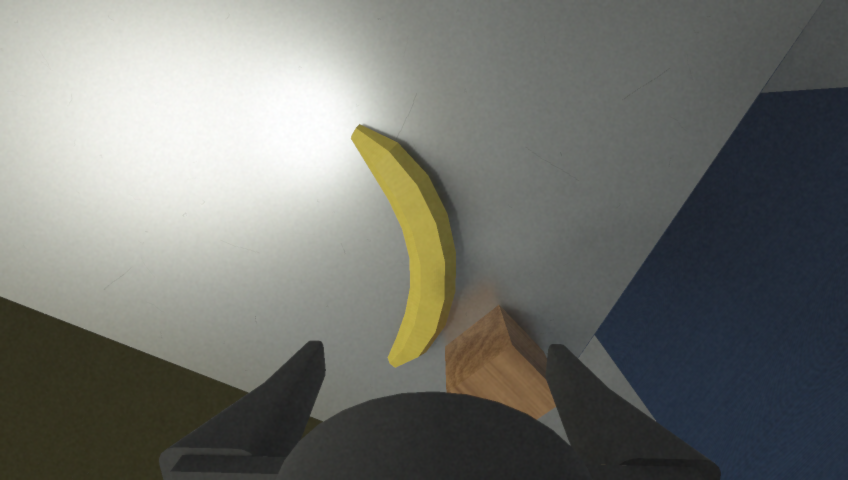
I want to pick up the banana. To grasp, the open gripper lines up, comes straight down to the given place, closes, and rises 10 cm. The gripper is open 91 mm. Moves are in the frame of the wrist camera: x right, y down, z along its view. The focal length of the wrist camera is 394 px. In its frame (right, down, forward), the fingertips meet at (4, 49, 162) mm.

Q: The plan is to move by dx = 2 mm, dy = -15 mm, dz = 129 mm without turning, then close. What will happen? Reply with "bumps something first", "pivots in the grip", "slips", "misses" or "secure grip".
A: secure grip

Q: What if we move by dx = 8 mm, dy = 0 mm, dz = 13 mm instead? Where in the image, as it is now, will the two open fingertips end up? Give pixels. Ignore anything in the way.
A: (349, 349) and (555, 352)

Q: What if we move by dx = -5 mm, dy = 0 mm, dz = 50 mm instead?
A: (339, 330) and (508, 332)
